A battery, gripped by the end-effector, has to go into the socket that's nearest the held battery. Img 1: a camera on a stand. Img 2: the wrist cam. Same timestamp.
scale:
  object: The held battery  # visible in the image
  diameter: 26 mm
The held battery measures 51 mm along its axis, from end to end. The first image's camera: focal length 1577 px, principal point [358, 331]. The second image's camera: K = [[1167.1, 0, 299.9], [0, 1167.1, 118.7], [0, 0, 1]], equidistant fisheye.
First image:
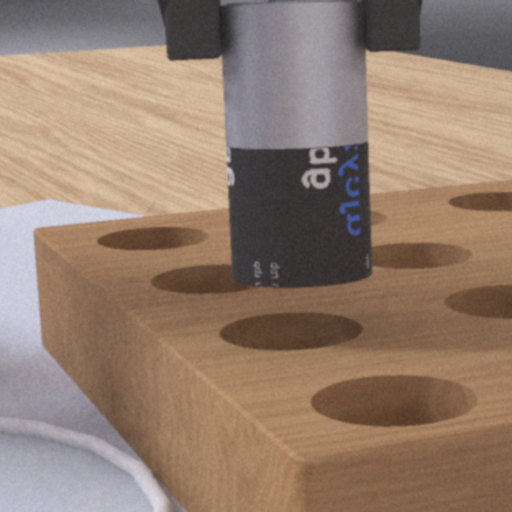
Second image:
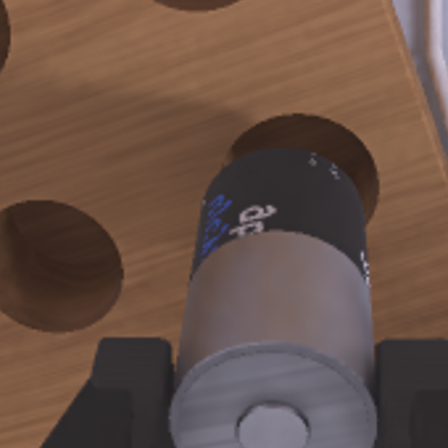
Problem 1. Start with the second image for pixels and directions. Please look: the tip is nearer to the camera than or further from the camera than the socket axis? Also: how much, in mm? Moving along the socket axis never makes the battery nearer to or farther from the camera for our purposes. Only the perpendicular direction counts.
further, 0.7 mm

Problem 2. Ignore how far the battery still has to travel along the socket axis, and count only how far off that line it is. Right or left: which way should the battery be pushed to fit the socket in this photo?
It should be pushed to the right.

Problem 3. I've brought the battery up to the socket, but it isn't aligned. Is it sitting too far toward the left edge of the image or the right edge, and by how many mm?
The left edge, 2.4 mm

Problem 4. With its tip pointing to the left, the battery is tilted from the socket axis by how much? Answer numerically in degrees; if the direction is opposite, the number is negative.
0.4

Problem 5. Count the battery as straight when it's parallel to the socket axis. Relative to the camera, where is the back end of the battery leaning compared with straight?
Away from the camera
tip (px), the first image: [302, 277]
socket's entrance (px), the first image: [291, 330]
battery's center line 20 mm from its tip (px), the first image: [298, 169]
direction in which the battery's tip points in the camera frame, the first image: [0.03, 0.98, 0.20]
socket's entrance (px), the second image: [298, 188]
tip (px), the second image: [282, 218]
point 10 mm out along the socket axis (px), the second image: [297, 215]
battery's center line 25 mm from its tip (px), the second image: [278, 310]
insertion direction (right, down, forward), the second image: [0.01, -0.37, 0.93]
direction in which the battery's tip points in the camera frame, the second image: [0.01, -0.44, 0.90]
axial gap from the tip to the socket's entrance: 10.0 mm
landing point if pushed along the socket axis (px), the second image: [284, 191]
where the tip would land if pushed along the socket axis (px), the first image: [304, 329]

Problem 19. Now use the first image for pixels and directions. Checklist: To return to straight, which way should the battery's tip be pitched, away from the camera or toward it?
The tip should be pitched 4.2° away from the camera.

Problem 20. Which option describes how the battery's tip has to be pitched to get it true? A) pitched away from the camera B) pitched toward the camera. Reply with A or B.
A
